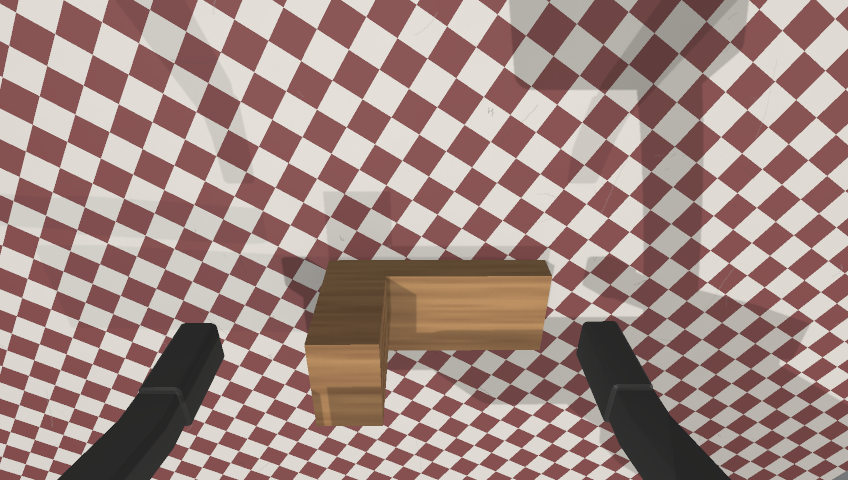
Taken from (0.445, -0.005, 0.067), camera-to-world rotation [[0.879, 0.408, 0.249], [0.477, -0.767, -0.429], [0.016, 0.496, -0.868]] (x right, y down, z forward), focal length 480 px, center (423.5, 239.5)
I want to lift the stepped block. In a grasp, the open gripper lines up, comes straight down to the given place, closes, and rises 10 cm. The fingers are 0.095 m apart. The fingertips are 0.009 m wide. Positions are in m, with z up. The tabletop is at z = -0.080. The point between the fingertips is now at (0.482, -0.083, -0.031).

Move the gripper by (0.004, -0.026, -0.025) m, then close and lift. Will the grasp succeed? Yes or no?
Yes
